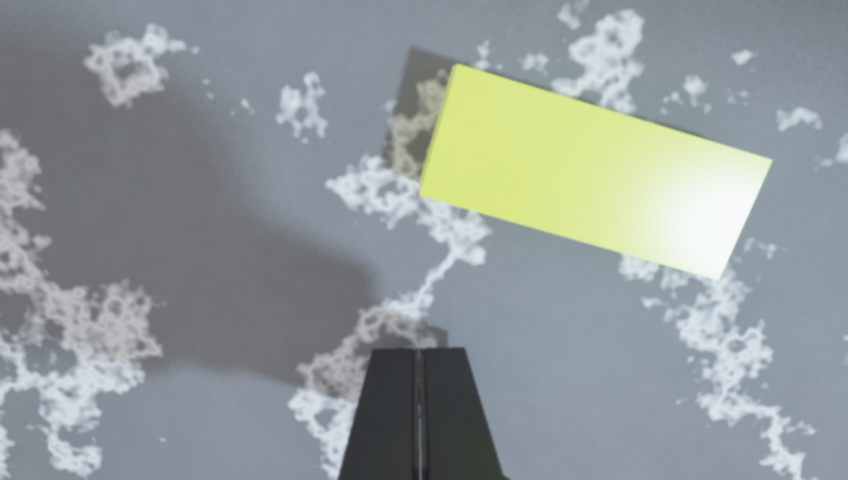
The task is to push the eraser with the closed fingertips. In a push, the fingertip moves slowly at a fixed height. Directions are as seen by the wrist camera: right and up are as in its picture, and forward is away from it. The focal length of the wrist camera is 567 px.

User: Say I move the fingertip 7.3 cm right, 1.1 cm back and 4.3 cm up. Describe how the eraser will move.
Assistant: It slides, and turns counterclockwise by about 35° (seen from above).
